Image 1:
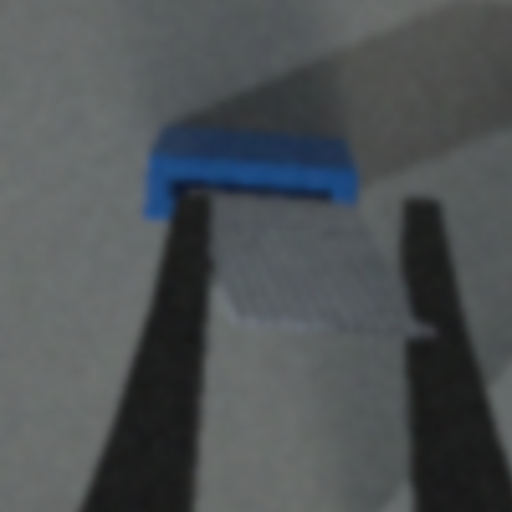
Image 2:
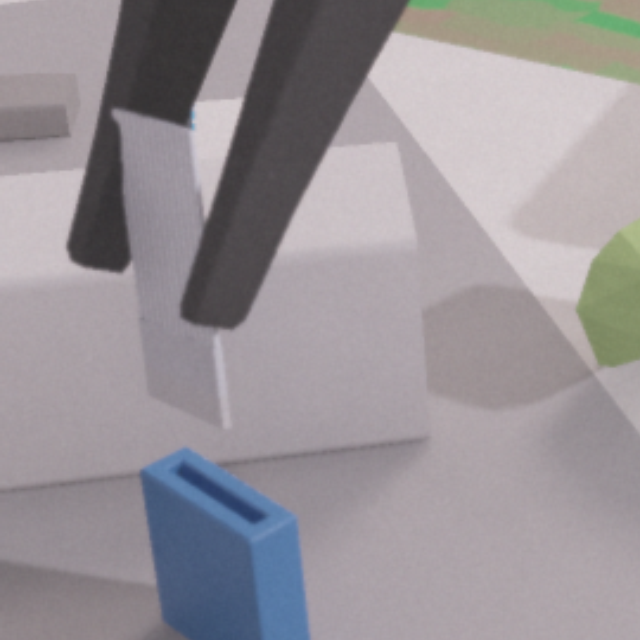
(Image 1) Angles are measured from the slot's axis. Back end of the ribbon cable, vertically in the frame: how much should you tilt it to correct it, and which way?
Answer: 6°, up

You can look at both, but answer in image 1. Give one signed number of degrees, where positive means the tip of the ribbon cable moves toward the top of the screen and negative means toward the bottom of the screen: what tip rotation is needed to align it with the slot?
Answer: -6

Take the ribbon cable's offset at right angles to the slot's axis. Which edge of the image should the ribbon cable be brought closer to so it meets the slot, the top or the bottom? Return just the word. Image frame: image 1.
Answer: bottom

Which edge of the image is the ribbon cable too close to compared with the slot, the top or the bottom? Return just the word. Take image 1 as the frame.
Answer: top

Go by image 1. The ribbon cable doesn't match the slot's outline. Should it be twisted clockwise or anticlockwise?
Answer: anticlockwise

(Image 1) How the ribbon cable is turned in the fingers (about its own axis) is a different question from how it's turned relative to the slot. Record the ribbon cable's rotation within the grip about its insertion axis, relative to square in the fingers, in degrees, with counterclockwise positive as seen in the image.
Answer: -7°

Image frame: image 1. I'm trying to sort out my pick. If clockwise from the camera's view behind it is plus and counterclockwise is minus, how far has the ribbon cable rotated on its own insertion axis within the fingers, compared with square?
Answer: 7°

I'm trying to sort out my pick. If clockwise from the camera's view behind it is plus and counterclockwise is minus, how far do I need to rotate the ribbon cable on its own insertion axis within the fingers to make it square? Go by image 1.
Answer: -7°

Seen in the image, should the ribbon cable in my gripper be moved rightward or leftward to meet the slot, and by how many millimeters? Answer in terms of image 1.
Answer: Leftward, 1.8 mm

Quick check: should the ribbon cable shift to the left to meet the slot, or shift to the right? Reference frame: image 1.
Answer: It should shift to the left.

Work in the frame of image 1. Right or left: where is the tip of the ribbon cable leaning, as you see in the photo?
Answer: left
